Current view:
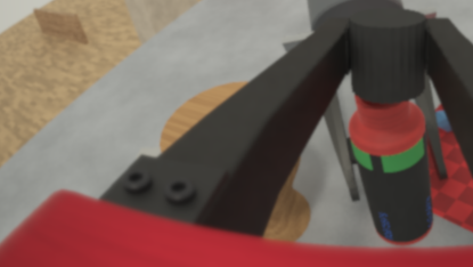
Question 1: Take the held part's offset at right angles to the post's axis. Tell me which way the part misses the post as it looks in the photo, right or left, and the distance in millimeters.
Right, 3.2 millimeters

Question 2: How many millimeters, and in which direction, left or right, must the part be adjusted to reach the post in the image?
3.2 mm, left

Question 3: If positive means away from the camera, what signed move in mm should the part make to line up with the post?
+10.1 mm

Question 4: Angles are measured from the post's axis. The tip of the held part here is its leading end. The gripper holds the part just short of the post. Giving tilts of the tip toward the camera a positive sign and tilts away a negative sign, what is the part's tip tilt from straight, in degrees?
+13°

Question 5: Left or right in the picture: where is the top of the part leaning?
Right

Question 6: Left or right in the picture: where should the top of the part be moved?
Left

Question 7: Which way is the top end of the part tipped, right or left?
It's tipped right.
